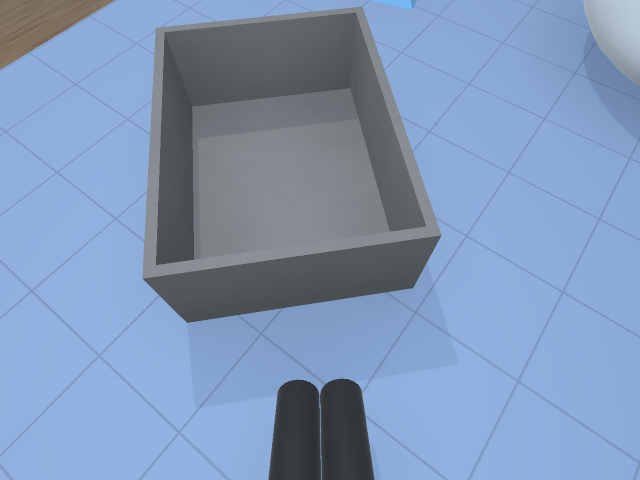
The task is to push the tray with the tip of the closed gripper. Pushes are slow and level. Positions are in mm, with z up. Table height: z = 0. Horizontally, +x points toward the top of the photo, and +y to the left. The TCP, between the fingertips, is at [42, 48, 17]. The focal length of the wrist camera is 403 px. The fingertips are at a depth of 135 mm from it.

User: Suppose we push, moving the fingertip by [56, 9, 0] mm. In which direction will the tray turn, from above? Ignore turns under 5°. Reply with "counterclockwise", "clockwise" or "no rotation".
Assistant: no rotation

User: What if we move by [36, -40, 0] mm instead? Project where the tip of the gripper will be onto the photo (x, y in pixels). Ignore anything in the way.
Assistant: [426, 301]
